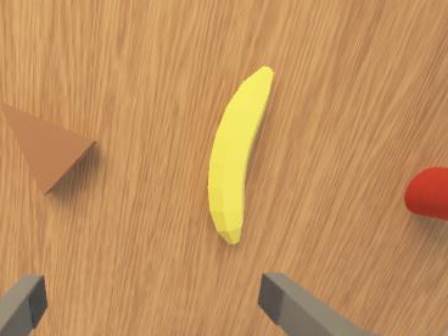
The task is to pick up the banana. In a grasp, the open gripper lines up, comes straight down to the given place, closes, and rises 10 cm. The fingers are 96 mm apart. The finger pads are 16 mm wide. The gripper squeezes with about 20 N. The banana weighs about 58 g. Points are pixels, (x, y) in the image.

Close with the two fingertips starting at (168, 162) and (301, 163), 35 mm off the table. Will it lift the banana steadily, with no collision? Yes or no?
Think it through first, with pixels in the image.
Way in: clear.
Between the pads: nothing. They close 9 mm short of it.
Answer: No
